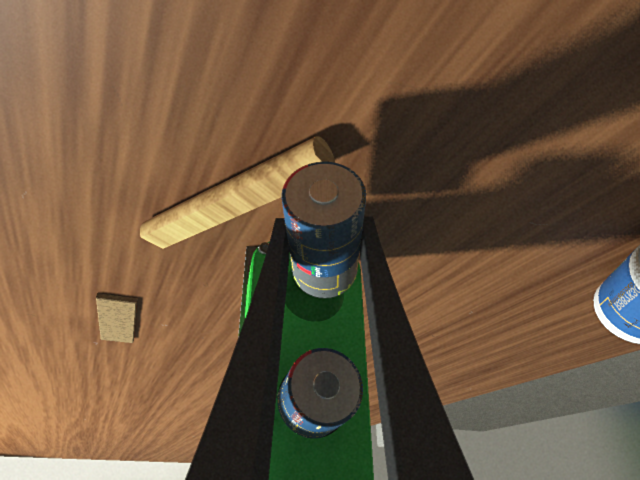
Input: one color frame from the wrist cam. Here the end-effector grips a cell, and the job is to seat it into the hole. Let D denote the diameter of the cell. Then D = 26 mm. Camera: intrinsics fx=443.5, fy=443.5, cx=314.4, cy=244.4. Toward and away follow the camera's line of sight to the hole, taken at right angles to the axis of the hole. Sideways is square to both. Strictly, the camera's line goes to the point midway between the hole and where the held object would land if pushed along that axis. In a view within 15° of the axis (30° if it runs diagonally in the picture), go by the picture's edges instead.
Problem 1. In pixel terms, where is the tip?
(324,268)

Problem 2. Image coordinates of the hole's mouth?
(313,291)

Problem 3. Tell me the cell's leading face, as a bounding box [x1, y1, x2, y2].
[292, 241, 357, 297]

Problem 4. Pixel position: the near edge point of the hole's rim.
(300,318)

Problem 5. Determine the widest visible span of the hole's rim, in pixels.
64 px

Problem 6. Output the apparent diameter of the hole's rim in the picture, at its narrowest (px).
57 px

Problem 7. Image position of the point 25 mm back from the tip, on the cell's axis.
(324,236)

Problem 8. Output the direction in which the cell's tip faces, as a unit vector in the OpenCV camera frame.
[0.03, 0.51, 0.86]

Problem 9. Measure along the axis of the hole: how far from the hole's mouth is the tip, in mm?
15.0 mm

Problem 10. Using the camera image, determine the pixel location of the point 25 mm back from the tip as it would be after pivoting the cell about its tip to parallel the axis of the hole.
(340,236)

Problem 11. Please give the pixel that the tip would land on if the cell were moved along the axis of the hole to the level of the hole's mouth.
(317,284)

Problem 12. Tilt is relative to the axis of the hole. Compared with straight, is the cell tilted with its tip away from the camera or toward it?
It's tilted with its tip away from the camera.

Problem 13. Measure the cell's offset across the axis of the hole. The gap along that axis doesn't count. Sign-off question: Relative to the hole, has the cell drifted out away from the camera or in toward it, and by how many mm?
Out away from the camera, 3.9 mm

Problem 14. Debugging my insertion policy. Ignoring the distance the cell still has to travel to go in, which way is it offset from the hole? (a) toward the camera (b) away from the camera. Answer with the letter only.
b

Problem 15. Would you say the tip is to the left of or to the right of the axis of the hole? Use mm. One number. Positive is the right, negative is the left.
0.4

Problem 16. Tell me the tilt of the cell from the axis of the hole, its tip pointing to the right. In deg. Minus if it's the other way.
12
